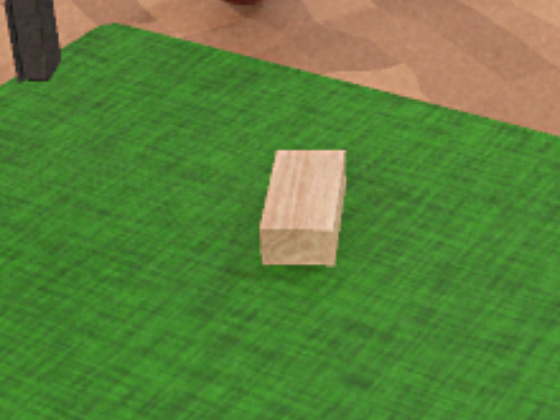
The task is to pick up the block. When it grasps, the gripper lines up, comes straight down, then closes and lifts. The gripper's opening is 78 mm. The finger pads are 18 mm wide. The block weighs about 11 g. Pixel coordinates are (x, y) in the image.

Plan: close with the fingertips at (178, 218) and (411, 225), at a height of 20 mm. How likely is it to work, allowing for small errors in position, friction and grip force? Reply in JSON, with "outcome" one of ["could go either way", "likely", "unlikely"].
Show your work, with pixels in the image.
Way in: clear.
Between the pads: nothing. They close 5 mm short of it.
Answer: {"outcome": "unlikely"}
